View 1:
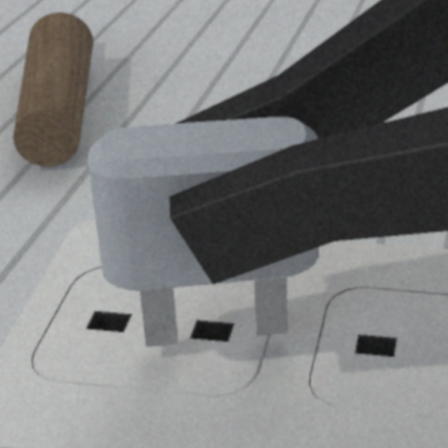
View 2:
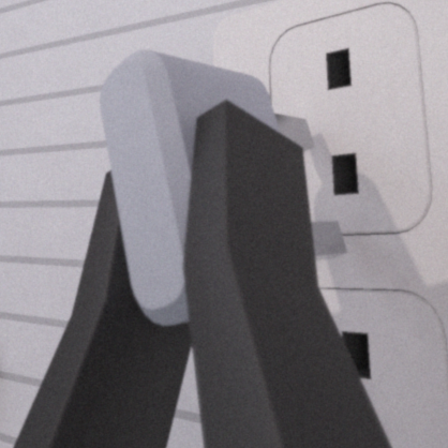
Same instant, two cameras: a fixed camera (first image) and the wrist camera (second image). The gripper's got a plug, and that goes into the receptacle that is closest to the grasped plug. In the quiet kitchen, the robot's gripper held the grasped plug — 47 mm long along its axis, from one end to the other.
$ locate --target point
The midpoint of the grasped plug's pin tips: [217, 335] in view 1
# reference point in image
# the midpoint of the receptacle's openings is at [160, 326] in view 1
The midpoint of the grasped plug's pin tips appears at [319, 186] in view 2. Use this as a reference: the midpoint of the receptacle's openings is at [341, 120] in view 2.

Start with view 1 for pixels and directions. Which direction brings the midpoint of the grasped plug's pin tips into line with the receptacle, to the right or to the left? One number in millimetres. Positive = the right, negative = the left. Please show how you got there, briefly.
Tip at [217, 335], receptacle at [160, 326]
Gap along the axis ≈ 2.9 mm
Pushed straight in, it lands at [218, 346]
Its miss has a component of 55.6 px to the right
Scale that way ≈ 4.95 px/mm
Offset = 55.6 / 4.95 = 11.2 mm
Answer: -11.2
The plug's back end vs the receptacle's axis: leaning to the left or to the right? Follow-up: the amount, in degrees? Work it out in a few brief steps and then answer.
Tip at [217, 335]
30 mm back along its center line: [209, 215]
If it were straight, that would be at [208, 214]
The difference has a component of 0.9 px to the right
At about 5.37 px/mm, that's 0.9 / 5.37 = 0.2 mm
Its back end leans asin(0.2 / 30) = 0° that way
Answer: 0°
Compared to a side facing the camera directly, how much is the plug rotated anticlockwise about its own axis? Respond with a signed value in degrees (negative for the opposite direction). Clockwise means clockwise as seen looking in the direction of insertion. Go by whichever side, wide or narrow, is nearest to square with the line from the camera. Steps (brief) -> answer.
Across its tip, its midline runs from [146, 342] to [287, 328]
Square to the camera, that would run from [146, 341] to [287, 328]
So it's rolled about 0°
Answer: 0
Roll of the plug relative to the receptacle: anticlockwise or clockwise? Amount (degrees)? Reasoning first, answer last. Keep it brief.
Across its tip, its midline runs from [146, 342] to [287, 328]
Matched to the receptacle, that would run from [149, 328] to [286, 341]
So it's rolled about 16° anticlockwise
Answer: anticlockwise, 16°
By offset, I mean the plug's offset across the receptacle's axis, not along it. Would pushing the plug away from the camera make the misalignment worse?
No
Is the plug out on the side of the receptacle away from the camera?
No
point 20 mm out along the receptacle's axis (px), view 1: [152, 249]
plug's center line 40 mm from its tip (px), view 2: [175, 180]
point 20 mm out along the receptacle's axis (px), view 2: [283, 108]
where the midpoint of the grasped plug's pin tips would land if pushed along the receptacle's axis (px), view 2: [327, 187]
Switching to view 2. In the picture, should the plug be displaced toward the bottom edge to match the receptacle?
No
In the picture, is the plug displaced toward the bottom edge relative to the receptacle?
Yes
